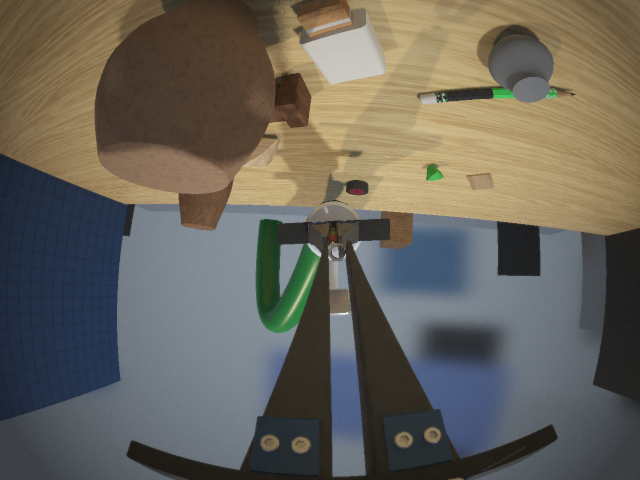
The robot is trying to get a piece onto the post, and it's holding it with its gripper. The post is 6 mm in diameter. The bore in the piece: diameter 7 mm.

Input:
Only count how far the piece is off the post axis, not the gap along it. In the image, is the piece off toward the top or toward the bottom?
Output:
Bottom
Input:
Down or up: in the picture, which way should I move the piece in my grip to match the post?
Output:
up
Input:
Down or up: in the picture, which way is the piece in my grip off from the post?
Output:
down
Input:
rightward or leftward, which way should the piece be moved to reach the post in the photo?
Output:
leftward
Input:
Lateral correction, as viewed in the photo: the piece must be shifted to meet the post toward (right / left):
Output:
Left
